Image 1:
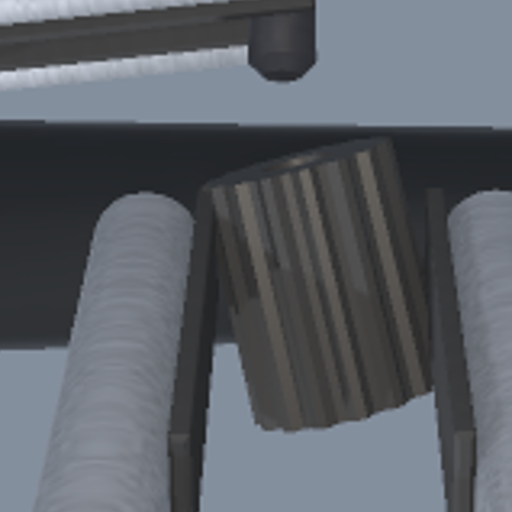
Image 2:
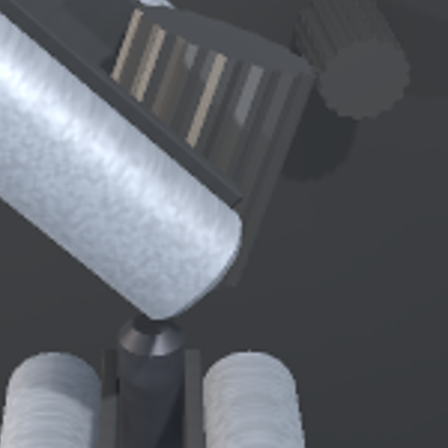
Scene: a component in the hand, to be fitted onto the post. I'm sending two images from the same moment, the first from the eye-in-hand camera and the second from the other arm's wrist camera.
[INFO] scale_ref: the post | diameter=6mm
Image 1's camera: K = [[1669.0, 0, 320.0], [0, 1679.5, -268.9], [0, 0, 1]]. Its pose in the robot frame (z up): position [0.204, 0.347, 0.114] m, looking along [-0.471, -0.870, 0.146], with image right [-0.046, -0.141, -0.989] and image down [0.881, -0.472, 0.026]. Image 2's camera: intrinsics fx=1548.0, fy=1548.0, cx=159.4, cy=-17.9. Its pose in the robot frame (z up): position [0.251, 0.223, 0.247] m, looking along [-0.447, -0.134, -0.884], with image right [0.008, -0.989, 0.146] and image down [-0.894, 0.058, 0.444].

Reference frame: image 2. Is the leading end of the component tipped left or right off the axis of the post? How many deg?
left, 19°

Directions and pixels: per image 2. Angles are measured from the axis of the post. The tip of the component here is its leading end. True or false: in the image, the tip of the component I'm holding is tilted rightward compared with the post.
False

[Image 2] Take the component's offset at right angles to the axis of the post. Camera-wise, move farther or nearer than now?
Nearer

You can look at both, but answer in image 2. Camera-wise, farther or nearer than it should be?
Farther

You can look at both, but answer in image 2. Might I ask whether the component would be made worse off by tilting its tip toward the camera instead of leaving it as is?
Yes

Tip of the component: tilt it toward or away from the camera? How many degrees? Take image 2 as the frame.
Away, 14°
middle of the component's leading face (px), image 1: (296, 161)
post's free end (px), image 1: (282, 76)
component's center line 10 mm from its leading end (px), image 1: (324, 281)
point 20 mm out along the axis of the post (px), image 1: (281, 319)
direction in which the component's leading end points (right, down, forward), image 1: [-0.24, -0.96, 0.15]
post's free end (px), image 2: (151, 323)
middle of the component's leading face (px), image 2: (152, 245)
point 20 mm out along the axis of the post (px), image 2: (151, 124)
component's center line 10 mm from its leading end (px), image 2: (190, 140)
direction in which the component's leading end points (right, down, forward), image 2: [-0.33, 0.93, 0.15]
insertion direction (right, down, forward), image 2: [0.00, 0.92, 0.40]
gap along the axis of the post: 7 mm
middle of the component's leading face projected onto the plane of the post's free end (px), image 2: (152, 315)
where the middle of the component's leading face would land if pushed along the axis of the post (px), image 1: (296, 76)

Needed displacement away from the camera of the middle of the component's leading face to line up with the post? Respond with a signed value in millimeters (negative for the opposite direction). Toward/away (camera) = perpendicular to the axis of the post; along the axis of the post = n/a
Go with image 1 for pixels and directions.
0
